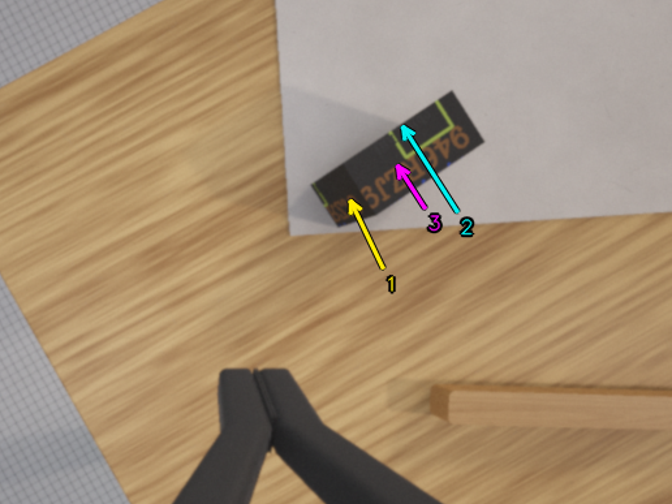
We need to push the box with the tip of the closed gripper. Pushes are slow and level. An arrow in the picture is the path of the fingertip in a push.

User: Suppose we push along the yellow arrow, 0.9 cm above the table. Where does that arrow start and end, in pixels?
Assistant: From (382, 267) to (350, 201)

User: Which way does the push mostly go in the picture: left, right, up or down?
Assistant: up

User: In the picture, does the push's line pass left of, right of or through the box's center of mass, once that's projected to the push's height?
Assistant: Left of it

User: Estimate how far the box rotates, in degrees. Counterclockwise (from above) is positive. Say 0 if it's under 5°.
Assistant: -20
